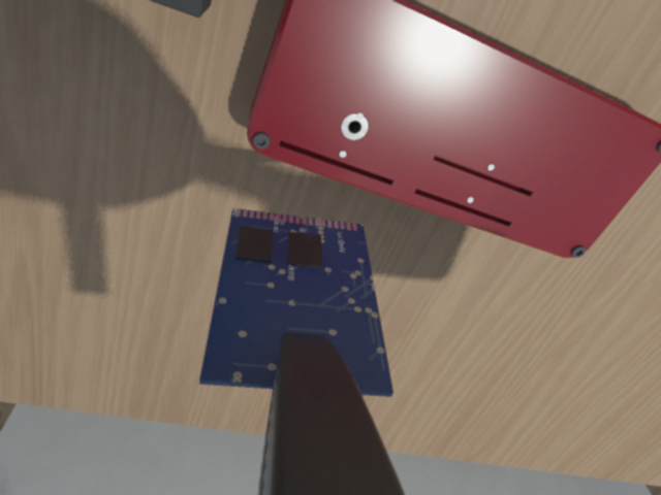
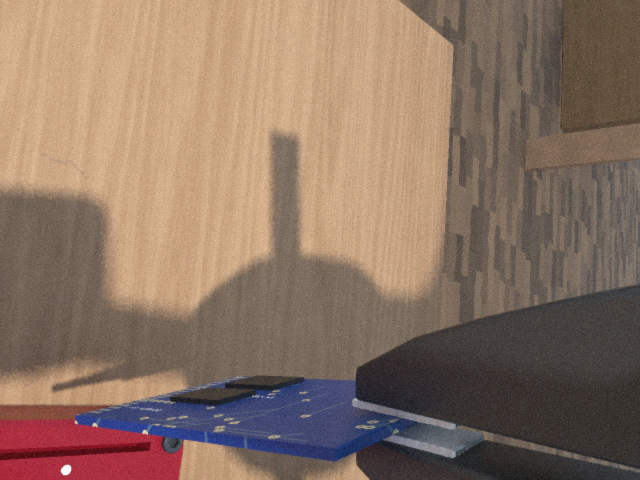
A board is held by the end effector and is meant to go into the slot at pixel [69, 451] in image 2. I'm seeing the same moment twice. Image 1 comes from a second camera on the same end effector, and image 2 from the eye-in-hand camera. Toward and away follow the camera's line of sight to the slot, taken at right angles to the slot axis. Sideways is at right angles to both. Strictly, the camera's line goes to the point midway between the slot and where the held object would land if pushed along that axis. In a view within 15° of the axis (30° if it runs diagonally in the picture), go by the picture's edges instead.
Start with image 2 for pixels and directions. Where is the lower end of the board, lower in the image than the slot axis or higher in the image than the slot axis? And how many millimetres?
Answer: 16.1 mm higher
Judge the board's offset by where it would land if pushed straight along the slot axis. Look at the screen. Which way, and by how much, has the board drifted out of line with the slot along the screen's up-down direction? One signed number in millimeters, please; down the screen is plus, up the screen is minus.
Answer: -16.1 mm
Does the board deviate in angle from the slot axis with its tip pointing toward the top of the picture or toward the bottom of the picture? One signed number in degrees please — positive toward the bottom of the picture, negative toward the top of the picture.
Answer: 5
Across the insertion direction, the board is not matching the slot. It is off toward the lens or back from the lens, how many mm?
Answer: Back from the lens, 5.3 mm.
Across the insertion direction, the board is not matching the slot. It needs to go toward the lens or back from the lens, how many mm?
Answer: Toward the lens, 5.3 mm.
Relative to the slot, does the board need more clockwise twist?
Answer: Yes.
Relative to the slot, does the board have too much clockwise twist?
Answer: No.
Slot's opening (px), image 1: x=338, y=163
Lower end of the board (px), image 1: x=298, y=217
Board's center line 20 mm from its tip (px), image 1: x=299, y=259
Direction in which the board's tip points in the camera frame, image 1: [-0.05, -0.63, 0.78]
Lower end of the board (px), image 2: x=166, y=397
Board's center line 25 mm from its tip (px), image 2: x=247, y=403
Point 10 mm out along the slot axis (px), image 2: x=92, y=460
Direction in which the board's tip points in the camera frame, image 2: [-0.77, 0.12, 0.63]
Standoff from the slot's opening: 18.7 mm
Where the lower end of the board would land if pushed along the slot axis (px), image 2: x=118, y=385
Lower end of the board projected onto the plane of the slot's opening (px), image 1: x=297, y=190
